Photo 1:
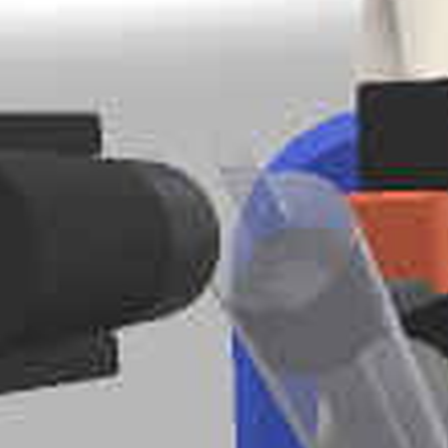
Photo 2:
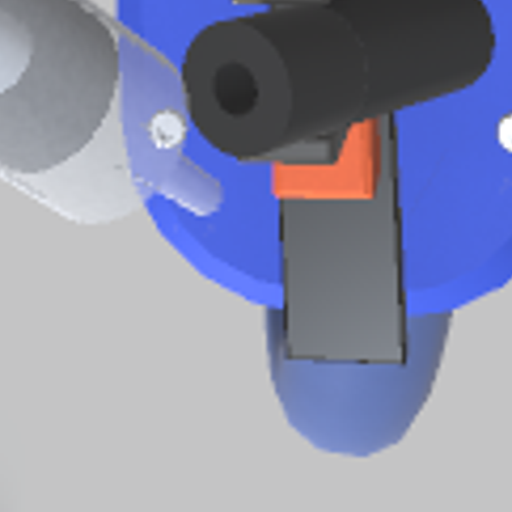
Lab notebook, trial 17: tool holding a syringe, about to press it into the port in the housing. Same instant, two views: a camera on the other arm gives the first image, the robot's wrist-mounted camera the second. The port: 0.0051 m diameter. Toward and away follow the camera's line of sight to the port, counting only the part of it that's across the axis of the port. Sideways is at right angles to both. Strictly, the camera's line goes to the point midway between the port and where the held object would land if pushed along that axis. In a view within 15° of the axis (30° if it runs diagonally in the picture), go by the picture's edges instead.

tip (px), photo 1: (233, 151)
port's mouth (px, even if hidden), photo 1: (143, 240)
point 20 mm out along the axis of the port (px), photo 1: (211, 234)
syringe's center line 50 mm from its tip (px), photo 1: (358, 404)
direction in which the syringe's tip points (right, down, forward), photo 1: [-0.26, -0.56, -0.79]
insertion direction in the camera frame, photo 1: [-0.25, -0.03, -0.97]
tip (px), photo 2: (206, 196)
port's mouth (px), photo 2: (235, 89)
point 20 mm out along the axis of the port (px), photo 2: (93, 127)
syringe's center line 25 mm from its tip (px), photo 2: (34, 80)
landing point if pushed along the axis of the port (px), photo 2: (282, 170)
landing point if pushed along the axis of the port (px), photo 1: (196, 147)

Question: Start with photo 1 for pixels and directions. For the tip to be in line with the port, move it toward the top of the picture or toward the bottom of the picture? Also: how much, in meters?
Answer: down, 0.0073 m

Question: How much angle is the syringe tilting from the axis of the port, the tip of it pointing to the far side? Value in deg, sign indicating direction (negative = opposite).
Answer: 4

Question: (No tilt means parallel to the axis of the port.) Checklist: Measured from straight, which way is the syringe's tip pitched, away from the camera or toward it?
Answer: The tip is pitched 4° away from the camera.

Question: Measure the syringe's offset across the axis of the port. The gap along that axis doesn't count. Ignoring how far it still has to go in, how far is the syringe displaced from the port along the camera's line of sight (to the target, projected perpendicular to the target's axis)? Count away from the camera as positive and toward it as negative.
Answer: -4.3 mm

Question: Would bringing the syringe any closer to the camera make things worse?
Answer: Yes

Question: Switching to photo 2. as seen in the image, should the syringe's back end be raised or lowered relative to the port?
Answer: it should be lowered.

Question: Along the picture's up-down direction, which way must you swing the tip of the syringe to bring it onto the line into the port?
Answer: Upward
